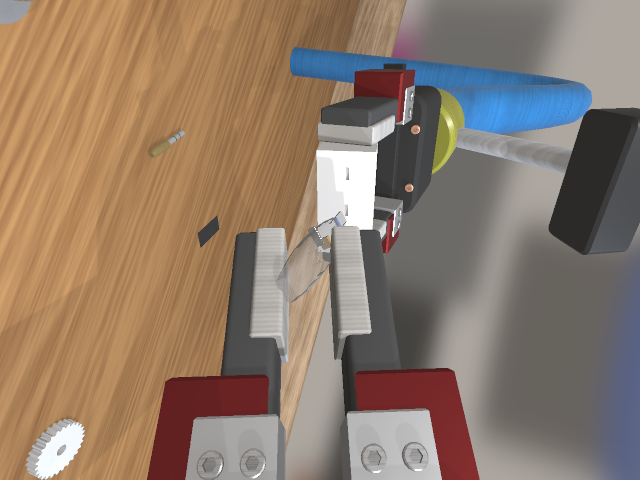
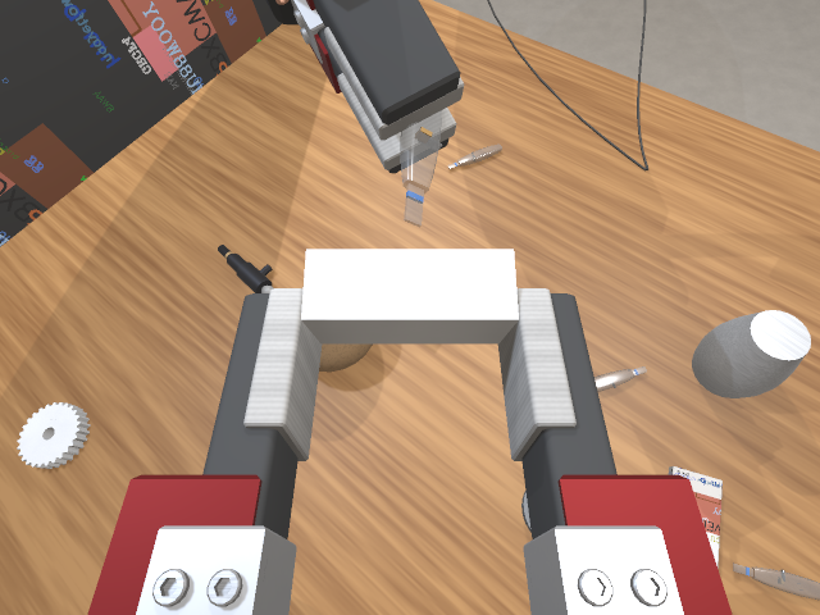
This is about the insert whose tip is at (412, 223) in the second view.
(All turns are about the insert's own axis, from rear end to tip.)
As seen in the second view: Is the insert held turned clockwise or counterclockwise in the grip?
Clockwise
